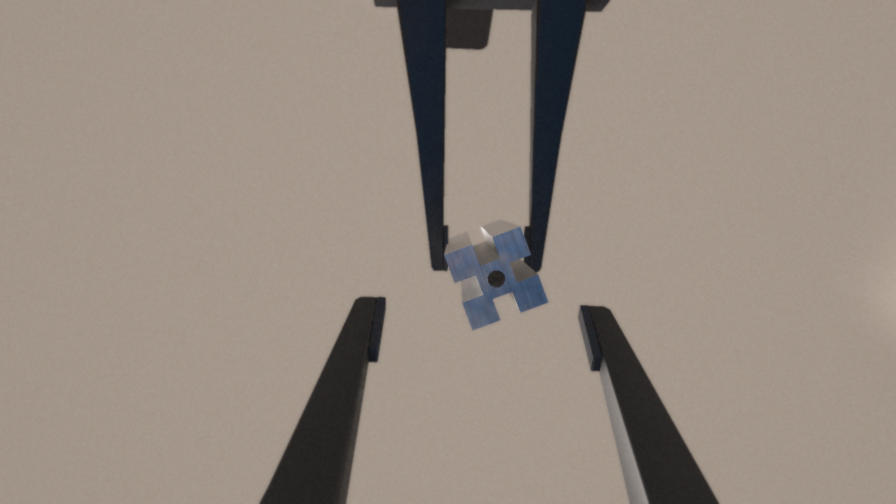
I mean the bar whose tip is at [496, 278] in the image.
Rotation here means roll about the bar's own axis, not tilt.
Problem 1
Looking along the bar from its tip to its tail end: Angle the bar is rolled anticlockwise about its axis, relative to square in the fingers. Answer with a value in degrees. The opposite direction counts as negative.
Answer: 21
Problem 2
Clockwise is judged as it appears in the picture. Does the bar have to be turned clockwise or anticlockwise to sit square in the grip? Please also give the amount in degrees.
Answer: clockwise, 21 deg
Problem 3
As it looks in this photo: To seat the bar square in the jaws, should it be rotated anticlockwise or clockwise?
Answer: clockwise
